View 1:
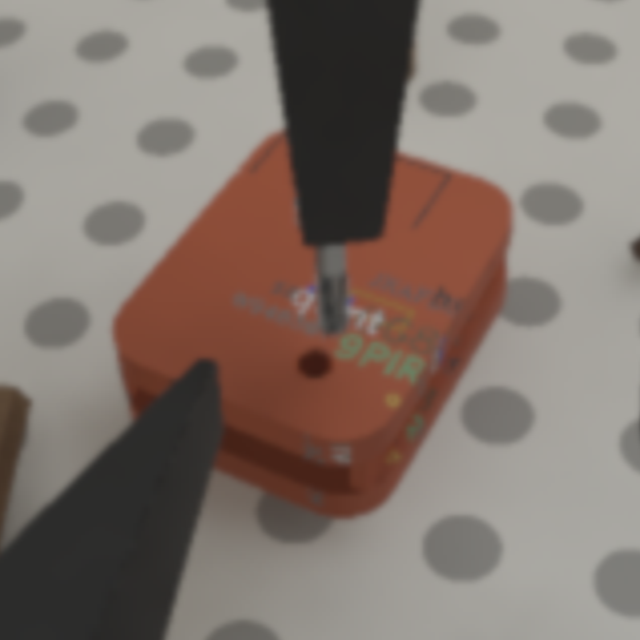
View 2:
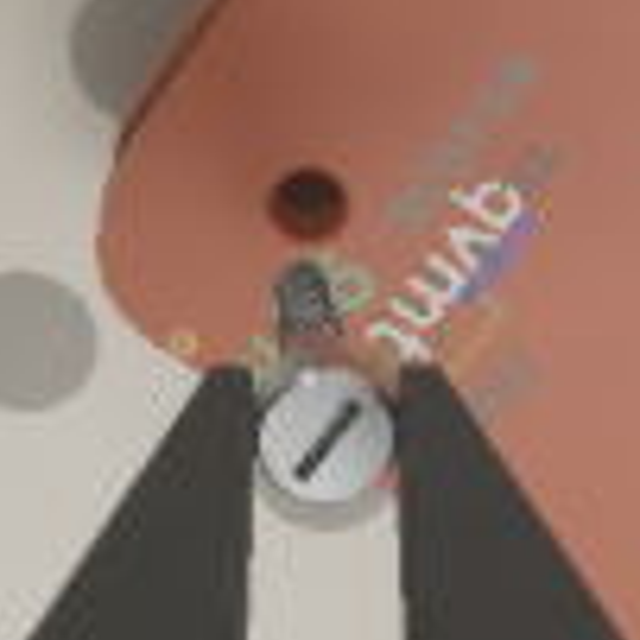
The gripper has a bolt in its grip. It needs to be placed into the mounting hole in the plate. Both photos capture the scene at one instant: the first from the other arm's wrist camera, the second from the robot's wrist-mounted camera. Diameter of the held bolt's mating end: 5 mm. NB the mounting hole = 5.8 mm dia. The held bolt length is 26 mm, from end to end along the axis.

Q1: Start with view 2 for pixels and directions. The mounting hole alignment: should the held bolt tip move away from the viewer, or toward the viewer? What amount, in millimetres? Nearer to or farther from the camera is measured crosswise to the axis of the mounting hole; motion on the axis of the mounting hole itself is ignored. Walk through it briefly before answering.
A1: View 2: leading end at [305, 290], mounting hole at [308, 207]
View 1: leading end at [333, 325], mounting hole at [314, 362]
Let g be the gap along the axis, d the offset away from view 2's camera, and s the offset to the right in view 2
s ≈ -0.1 mm
In view 2 it looks 6.1 mm out along the axis: 0.34 g + 0.94 d = 6.1
In view 1 it looks 5.6 mm out along the axis: 0.65 g + 0.04 d + 0.76 s = 5.6
Solving: g = 8.5 mm, d = 3.4 mm
So: toward, 3.4 mm
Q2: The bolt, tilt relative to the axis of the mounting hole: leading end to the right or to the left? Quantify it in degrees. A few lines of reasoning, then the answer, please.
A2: Leading end at [305, 290]
20 mm back along its center line: [321, 401]
If it were straight, that would be at [303, 402]
The difference has a component of 17.8 px to the right
At about 15.1 px/mm, that's 17.8 / 15.1 = 1.2 mm
Its rear end leans asin(1.2 / 20) = 3° that way, so its leading end points to the left
So: left, 3°
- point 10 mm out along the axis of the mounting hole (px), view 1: [312, 321]
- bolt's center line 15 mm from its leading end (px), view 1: [330, 254]
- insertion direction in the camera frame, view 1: [-0.01, 0.69, 0.73]
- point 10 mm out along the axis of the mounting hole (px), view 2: [307, 254]
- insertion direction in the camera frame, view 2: [0.03, -0.35, 0.94]
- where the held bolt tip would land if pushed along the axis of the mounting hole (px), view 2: [306, 248]
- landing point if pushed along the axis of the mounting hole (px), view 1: [335, 360]
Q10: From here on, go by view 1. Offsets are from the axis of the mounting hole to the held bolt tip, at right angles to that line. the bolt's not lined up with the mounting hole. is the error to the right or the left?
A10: to the right
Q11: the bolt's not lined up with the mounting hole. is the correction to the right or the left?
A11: to the left
